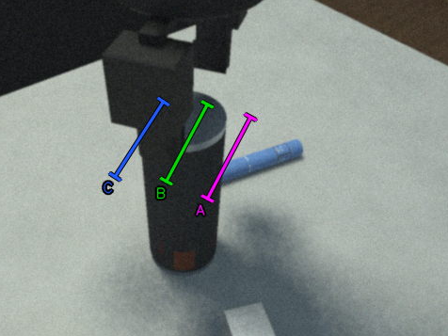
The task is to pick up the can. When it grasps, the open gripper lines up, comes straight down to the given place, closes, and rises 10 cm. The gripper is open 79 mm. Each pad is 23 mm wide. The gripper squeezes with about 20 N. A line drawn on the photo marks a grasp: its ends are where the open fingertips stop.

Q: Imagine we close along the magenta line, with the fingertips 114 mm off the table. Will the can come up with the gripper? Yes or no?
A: No
